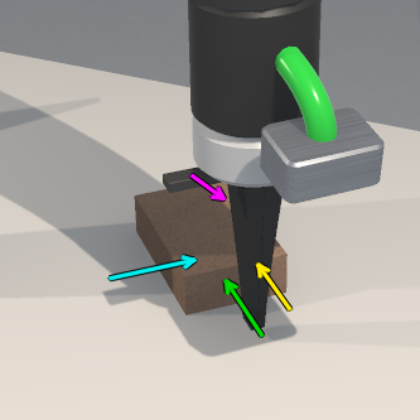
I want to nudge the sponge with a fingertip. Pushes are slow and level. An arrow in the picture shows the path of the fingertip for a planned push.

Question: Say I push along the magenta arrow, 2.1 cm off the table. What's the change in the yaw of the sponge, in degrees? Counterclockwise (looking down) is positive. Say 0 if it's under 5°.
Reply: -11
